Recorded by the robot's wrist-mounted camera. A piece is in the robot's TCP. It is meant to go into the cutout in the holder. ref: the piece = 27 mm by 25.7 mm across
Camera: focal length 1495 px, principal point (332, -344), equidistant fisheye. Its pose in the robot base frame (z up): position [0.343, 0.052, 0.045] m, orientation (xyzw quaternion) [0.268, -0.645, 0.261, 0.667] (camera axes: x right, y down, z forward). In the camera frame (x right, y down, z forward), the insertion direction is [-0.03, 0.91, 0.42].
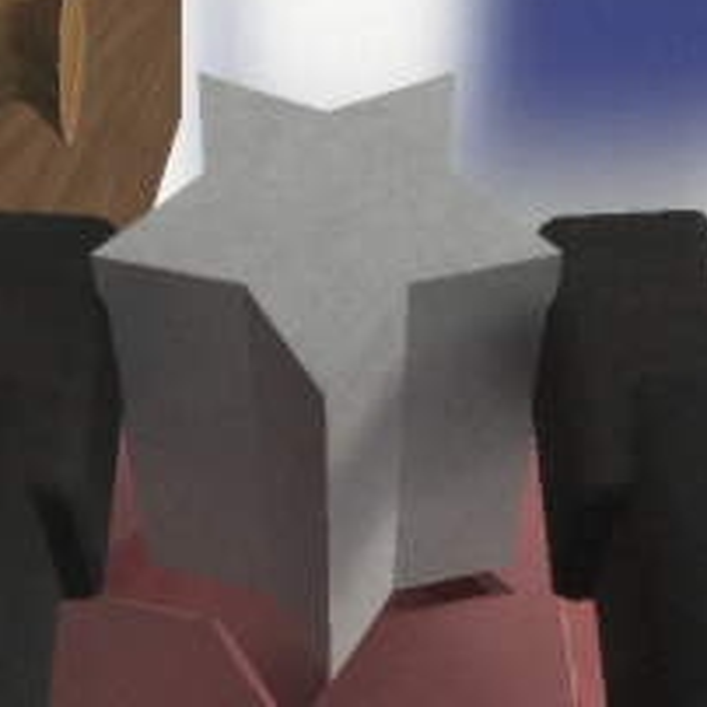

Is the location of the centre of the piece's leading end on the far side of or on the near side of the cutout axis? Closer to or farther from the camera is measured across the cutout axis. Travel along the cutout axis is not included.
Near side

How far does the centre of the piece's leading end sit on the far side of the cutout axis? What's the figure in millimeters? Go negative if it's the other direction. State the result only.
-3

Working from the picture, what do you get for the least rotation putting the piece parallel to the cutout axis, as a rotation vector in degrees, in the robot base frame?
[-1, -2, -2]

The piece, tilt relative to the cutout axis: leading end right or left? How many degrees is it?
2 degrees right

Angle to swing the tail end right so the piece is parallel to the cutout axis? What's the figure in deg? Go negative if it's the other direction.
+2

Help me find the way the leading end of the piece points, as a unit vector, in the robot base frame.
[-0.94, 0.33, 0.03]

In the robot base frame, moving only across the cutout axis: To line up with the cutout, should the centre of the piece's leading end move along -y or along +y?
-y

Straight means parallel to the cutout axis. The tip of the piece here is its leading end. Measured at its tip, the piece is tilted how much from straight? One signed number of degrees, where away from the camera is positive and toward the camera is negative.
+2°

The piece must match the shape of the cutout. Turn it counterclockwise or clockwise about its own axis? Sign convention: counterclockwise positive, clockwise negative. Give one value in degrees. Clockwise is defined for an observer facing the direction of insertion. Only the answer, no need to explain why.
+1

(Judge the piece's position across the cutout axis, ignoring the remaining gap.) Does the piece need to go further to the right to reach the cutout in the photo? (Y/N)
N

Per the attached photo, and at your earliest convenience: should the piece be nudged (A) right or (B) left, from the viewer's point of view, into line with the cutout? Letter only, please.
B
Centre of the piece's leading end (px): (330, 522)
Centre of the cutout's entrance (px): (289, 537)
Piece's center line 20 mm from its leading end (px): (328, 379)
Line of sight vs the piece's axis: 30 degrees
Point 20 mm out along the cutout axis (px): (292, 398)
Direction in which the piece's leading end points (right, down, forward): [0.01, 0.89, 0.45]
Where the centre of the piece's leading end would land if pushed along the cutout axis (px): (327, 571)
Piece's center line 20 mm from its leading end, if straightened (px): (338, 370)
